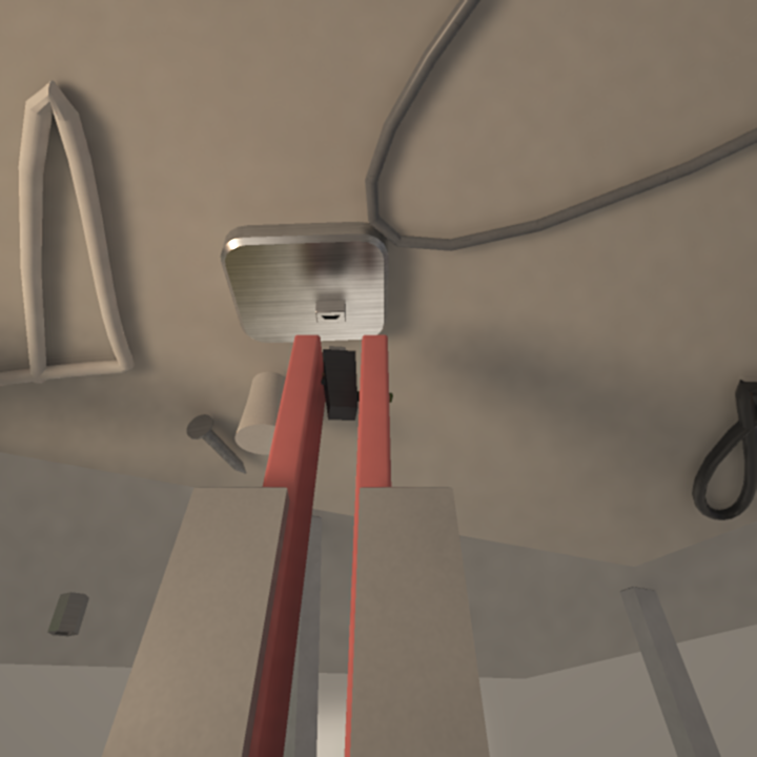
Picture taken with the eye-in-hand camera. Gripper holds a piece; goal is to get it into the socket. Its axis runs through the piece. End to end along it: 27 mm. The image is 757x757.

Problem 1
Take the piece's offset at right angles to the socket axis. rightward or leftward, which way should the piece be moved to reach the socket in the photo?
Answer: leftward
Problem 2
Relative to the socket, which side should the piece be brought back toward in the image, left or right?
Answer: Left
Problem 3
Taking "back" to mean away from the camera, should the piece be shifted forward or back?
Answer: forward
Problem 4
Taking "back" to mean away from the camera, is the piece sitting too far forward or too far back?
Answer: too far back
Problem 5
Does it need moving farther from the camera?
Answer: No.
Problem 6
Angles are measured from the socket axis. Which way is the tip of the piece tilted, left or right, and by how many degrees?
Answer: Left, 3.2 degrees
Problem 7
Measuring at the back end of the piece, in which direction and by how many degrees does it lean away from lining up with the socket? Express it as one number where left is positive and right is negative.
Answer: -3.2°
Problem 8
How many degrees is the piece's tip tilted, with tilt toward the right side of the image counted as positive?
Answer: -3.2°
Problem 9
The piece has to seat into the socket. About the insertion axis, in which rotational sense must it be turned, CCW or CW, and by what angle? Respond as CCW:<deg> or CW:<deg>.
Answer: CCW:11.1
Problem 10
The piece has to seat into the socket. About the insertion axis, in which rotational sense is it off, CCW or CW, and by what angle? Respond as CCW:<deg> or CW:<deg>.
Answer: CW:11.1
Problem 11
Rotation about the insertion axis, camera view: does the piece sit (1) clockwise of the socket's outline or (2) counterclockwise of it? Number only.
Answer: 1
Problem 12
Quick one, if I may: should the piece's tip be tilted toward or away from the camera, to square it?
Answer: Toward
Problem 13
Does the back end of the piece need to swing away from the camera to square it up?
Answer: Yes
